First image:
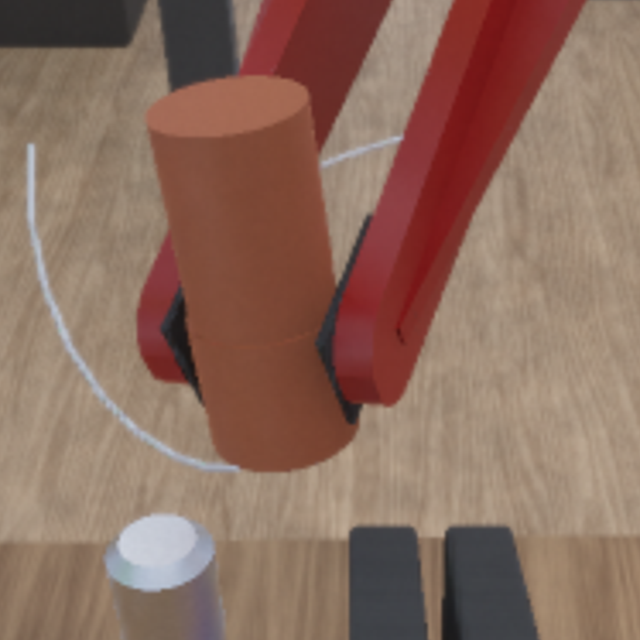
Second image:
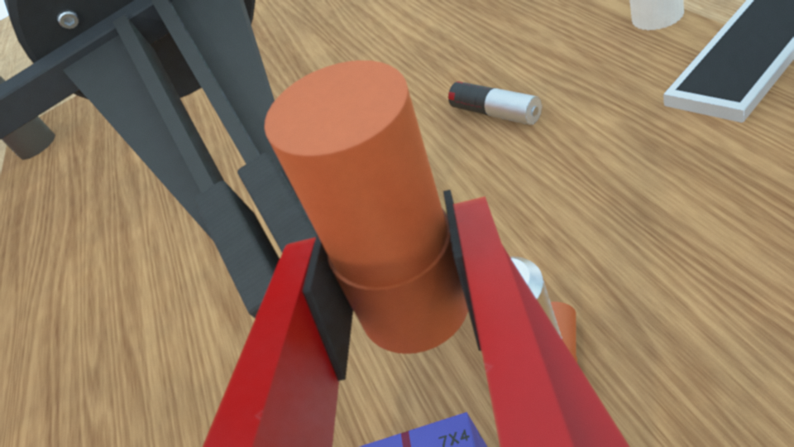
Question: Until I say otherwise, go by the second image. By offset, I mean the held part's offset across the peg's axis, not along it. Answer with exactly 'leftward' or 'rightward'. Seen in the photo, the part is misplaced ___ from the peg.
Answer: leftward
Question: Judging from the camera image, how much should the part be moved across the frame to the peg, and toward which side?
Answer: 16 mm toward the right
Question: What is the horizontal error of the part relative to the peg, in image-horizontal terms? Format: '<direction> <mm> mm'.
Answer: left 16 mm
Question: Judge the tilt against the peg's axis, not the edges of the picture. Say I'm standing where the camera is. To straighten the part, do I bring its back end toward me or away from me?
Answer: Away
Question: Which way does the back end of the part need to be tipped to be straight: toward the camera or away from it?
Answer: The back end needs to be tipped away from the camera.
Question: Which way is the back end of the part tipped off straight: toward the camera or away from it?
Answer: The back end is tipped toward the camera.
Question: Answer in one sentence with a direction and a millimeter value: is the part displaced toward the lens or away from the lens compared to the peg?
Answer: It is displaced 8 mm toward the lens.
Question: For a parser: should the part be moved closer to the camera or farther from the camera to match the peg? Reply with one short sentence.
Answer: It should be moved farther from the camera.
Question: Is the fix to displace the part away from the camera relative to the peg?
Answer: Yes
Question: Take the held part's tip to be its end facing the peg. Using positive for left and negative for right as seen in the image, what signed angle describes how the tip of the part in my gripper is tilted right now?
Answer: 6°
